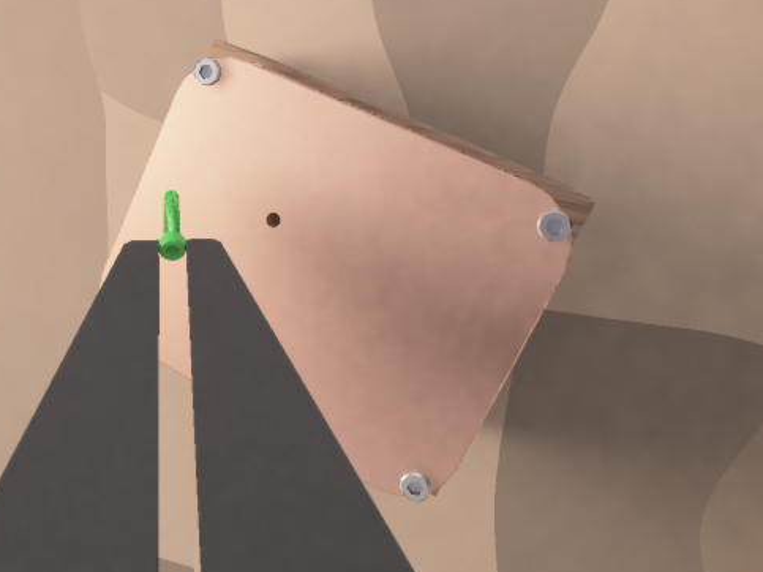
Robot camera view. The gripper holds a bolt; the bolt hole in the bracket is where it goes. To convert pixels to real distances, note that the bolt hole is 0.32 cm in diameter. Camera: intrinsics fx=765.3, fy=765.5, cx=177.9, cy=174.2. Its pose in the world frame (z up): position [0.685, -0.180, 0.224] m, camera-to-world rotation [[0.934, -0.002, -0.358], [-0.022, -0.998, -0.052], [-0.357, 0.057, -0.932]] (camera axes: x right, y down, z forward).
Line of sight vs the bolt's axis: 32.0 degrees
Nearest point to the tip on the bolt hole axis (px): (238, 236)
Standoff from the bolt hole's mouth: 26 mm
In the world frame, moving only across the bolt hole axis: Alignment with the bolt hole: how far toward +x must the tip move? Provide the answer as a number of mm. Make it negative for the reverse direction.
13
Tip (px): (171, 196)
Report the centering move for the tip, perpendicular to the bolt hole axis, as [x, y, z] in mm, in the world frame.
[12.9, -7.1, 0.0]
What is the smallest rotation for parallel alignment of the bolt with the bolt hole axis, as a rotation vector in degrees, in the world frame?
[-28, -20, 0]
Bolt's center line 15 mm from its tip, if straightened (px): (138, 203)
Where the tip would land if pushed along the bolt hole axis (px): (215, 186)
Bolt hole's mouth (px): (273, 219)
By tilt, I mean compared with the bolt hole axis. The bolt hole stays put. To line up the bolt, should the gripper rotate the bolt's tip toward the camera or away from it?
Rotate the tip 11.4° toward the camera.
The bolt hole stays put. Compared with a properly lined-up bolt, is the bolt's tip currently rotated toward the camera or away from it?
The tip is rotated 11.4° away from the camera.
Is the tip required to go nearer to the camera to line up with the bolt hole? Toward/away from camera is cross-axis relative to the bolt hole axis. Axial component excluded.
Yes
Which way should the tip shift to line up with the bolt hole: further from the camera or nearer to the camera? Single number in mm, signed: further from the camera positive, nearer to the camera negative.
-10
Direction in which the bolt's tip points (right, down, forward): [-0.02, -0.51, 0.86]
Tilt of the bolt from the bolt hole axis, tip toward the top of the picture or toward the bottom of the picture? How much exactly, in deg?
Up, 32.6 degrees
